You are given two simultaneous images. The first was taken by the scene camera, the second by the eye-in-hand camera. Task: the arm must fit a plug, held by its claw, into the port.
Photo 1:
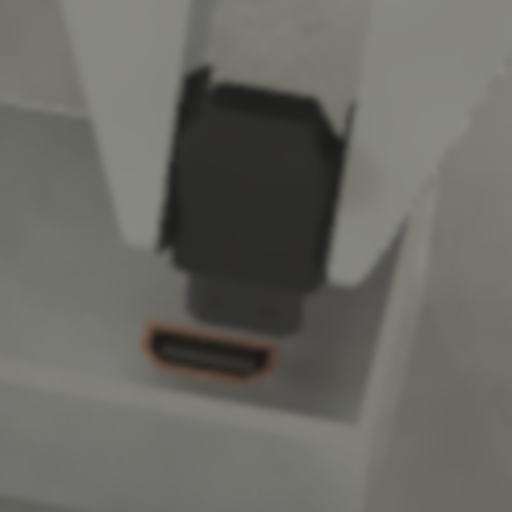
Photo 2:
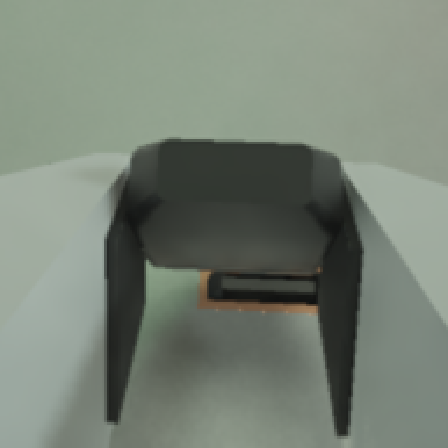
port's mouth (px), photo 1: (207, 354)
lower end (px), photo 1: (243, 319)
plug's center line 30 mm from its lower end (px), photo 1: (261, 128)
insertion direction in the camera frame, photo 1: [0.04, 0.58, 0.81]
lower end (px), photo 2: (234, 252)
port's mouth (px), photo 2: (268, 282)
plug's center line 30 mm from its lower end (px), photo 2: (234, 184)
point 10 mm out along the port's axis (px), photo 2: (272, 255)
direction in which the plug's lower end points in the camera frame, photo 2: [0.05, 0.33, 0.94]
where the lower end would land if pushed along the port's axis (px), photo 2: (233, 277)
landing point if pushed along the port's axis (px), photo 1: (241, 364)

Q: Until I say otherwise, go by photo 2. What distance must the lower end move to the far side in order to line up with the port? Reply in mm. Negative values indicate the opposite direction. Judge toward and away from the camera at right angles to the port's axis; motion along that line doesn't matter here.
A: -0.2

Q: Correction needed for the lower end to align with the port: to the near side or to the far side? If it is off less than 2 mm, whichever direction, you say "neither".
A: neither

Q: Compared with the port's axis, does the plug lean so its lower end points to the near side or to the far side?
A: far side

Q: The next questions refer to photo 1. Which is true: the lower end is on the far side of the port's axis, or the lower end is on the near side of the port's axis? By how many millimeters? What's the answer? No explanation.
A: near side, 1.2 mm

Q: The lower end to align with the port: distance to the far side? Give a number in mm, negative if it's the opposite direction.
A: 1.2

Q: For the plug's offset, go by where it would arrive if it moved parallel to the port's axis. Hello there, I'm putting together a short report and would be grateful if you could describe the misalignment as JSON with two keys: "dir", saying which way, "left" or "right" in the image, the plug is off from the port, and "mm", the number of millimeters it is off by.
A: {"dir": "right", "mm": 4.1}

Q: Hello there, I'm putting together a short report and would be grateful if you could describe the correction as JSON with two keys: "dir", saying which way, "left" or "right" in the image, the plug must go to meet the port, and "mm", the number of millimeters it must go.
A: {"dir": "left", "mm": 4.1}
